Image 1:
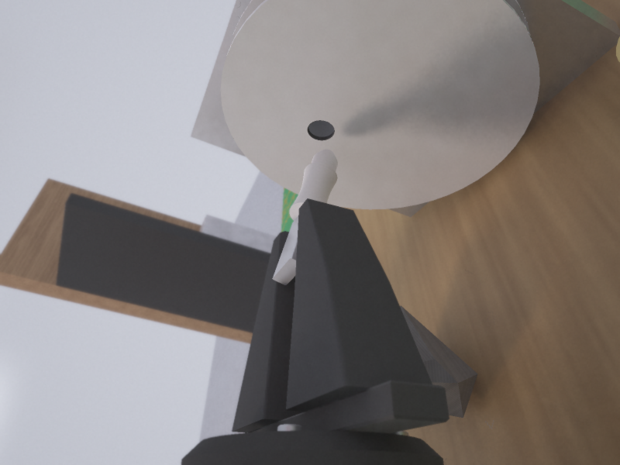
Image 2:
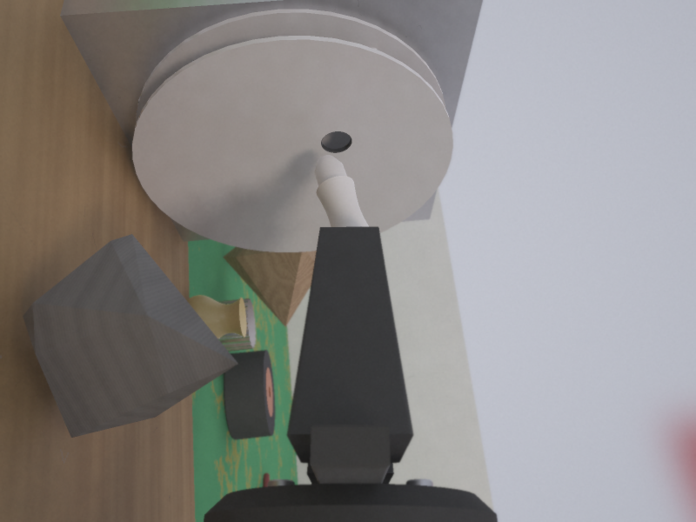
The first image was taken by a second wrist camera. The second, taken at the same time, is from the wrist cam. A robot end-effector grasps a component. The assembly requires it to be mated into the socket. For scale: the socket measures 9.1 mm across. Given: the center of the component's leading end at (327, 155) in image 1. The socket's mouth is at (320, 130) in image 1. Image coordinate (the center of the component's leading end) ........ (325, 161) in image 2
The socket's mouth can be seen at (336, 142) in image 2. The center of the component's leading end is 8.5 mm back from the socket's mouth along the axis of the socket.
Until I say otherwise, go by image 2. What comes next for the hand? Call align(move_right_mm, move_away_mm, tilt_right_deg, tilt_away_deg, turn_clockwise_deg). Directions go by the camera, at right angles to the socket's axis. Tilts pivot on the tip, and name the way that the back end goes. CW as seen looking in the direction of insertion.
align(3.9, 1.9, -11, -2, 0)
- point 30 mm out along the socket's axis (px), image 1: (314, 197)
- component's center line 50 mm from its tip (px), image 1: (288, 270)
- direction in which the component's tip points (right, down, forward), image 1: [0.24, -0.75, 0.62]
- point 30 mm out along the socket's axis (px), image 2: (346, 222)
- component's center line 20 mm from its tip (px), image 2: (344, 215)
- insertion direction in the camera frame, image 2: [-0.11, -0.87, 0.49]
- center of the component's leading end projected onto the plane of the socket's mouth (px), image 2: (323, 139)
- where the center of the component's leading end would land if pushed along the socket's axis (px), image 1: (328, 137)

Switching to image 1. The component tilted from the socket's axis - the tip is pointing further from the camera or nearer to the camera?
further

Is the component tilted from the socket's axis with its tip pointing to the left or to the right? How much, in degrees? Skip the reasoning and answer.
right, 9°

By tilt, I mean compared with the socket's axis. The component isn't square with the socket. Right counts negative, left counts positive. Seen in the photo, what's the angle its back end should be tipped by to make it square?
-9°
